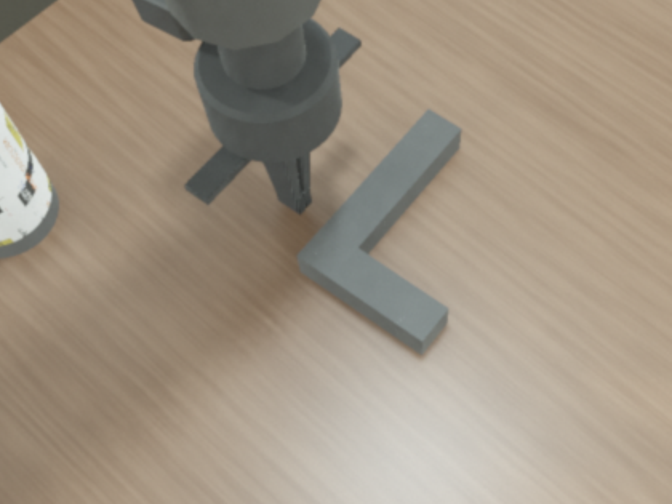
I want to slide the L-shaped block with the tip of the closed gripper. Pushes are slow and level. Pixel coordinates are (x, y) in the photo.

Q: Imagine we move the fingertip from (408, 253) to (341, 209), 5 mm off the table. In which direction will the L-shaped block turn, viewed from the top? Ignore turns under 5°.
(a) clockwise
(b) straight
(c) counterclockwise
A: b
